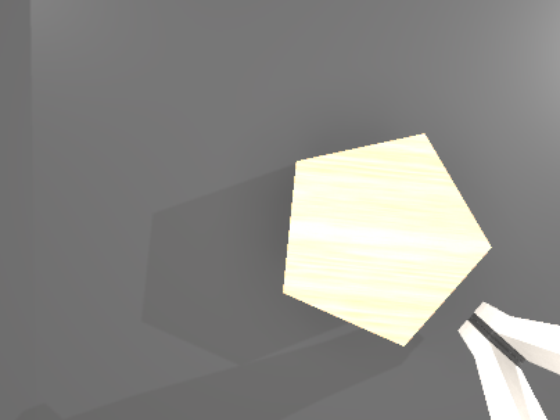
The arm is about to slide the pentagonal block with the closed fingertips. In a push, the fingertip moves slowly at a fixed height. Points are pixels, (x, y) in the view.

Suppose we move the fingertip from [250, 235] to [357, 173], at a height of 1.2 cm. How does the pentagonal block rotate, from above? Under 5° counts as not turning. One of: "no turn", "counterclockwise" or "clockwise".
clockwise

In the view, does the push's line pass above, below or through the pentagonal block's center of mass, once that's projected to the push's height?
Above it

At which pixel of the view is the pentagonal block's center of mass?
[372, 227]

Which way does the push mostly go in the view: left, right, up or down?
right
